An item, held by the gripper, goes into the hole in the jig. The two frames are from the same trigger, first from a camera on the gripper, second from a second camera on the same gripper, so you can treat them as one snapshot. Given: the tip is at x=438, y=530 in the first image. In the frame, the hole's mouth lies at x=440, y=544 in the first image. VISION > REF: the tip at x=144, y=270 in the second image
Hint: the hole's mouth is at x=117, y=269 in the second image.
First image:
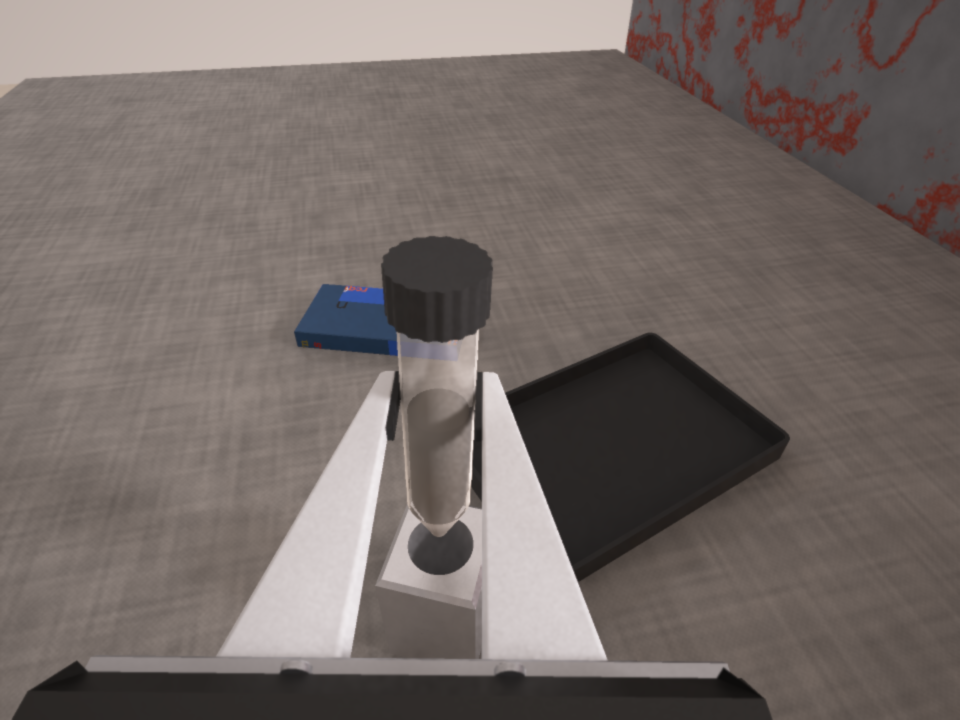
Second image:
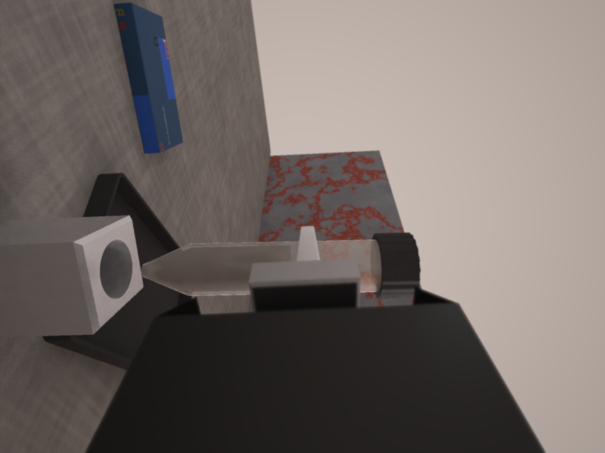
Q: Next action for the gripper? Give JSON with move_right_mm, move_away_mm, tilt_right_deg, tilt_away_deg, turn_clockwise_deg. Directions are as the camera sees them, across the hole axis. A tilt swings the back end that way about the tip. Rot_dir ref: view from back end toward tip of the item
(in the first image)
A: {"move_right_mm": 0.3, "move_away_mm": 2.0, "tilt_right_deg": -2, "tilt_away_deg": -1, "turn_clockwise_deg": 0}
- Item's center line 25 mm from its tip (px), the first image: x=438, y=487
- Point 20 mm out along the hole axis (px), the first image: x=438, y=513
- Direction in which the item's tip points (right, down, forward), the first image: [-0.04, 0.78, 0.63]
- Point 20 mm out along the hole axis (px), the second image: x=163, y=267
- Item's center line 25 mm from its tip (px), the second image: x=203, y=269
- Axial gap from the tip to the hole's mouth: 1.24 cm
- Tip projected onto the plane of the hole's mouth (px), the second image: x=115, y=271
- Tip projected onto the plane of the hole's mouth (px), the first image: x=440, y=548
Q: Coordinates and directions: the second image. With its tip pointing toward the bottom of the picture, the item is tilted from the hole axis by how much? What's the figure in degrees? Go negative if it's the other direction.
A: -1
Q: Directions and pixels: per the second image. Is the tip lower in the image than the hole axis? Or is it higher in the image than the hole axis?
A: Lower
